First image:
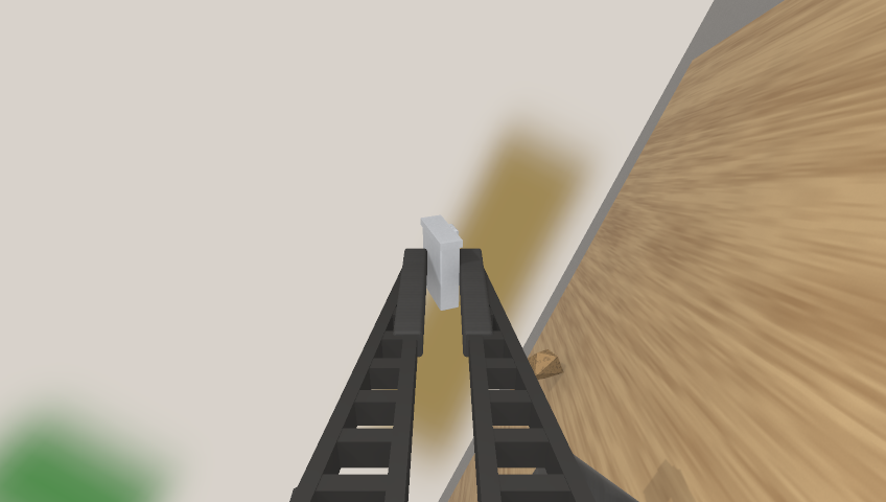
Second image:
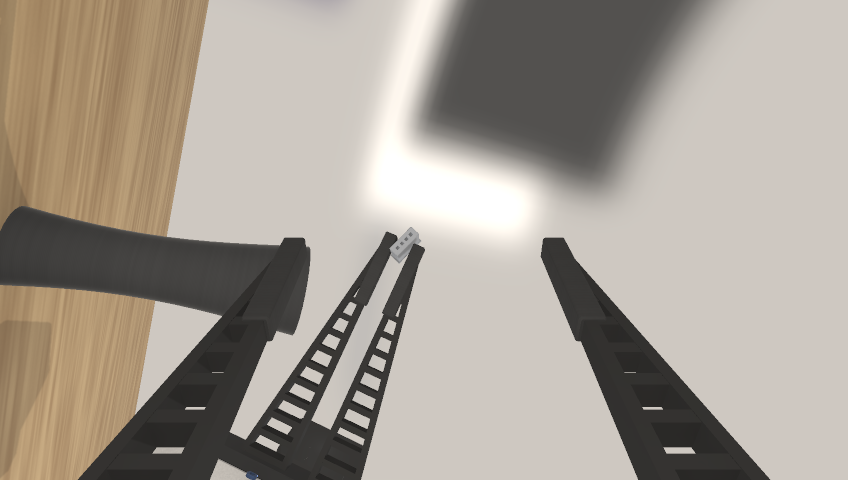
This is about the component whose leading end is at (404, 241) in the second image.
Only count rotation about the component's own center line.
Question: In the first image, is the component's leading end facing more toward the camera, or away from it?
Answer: Away
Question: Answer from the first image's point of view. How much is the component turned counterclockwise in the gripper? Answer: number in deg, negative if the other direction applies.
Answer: 20
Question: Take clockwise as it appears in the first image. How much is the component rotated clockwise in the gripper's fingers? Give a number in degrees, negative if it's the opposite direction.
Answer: -20
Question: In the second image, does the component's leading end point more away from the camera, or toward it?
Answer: Toward
